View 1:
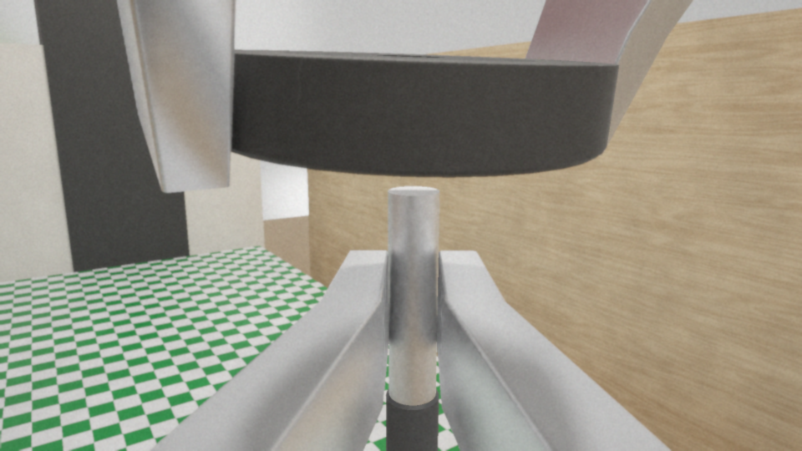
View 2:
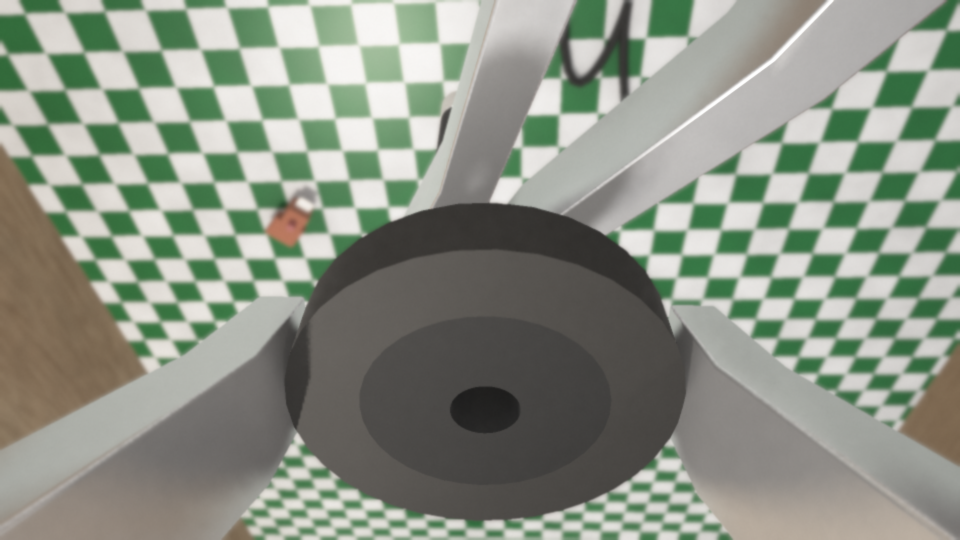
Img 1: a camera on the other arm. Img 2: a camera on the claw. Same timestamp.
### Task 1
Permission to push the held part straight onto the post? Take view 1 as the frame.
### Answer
No. Tilt the held part's tail end 4° further from the camera, pivoting on its leading end. Move the held part 1.0 mm to the right and 15.3 mm further from the camera. Then push it straight on.
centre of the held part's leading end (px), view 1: [407, 135]
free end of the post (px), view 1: [413, 191]
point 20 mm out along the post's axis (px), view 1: [414, 78]
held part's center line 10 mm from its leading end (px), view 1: [410, 66]
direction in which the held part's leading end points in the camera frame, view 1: [-0.03, 0.95, 0.32]
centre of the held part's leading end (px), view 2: [485, 354]
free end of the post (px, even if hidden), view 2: [437, 350]
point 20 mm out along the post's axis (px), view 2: [428, 444]
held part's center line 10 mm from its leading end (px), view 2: [485, 403]
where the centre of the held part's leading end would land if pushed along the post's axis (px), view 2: [486, 303]
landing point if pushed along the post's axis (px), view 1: [407, 208]
